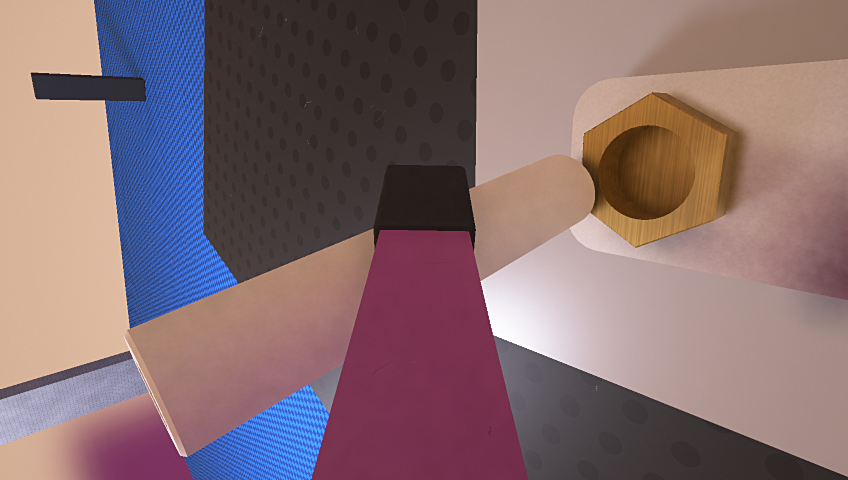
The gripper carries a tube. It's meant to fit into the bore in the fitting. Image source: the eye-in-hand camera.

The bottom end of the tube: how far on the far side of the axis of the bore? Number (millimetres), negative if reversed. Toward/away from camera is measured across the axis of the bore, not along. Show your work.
Leading end at [561, 190], bore at [643, 173]
Gap along the axis ≈ 2.2 mm
Pushed straight in, it lands at [565, 189]
Its miss has a component of 79.3 px to the far side
Scale that way ≈ 3.21 px/mm
Offset = 79.3 / 3.21 = 24.7 mm
Final answer: 24.7

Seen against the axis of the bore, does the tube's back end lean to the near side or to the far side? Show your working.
Leading end at [561, 190]
50 mm back along its center line: [451, 245]
If it were straight, that would be at [454, 213]
The difference has a component of 11.7 px to the far side
At about 2.85 px/mm, that's 11.7 / 2.85 = 4.1 mm
Its back end leans asin(4.1 / 50) = 5° that way, so its leading end points to the near side
Final answer: Far side

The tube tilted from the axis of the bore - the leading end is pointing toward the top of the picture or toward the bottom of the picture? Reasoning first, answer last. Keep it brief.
Leading end at [561, 190]
50 mm back along its center line: [451, 245]
If it were straight, that would be at [454, 213]
The difference has a component of 31.7 px toward the bottom of the picture
At about 4.01 px/mm, that's 31.7 / 4.01 = 7.9 mm
Its back end leans asin(7.9 / 50) = 9° that way, so its leading end points toward the top of the picture
Final answer: Up
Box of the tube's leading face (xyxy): [531, 154, 594, 224]
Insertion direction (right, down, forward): [0.72, -0.19, 0.66]
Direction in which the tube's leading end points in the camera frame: [0.73, -0.35, 0.58]
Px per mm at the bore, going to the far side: 3.7
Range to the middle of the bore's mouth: 14.2 cm
